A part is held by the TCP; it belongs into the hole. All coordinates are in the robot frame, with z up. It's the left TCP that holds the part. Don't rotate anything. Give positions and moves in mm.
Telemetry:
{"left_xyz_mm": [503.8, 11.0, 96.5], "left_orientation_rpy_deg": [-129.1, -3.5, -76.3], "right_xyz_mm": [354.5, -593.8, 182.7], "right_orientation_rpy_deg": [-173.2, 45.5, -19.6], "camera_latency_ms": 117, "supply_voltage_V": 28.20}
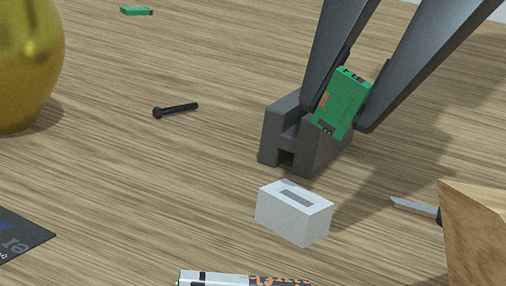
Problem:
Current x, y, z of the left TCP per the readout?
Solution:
[503.8, 11.0, 96.5]

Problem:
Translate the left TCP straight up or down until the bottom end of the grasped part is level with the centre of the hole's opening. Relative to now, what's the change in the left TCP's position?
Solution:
[0.0, 0.0, -30.6]
